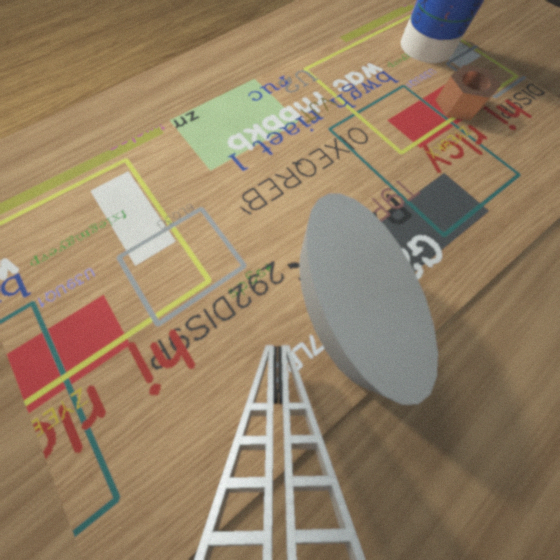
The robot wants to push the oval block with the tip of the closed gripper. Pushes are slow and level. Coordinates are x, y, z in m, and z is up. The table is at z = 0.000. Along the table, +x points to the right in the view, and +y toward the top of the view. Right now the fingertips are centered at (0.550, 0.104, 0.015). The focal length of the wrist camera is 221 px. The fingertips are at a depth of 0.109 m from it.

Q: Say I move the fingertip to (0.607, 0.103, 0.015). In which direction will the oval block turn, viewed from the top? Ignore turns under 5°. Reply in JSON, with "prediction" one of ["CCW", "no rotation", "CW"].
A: {"prediction": "CCW"}

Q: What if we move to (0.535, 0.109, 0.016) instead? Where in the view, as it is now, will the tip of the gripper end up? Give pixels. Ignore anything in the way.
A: (246, 338)
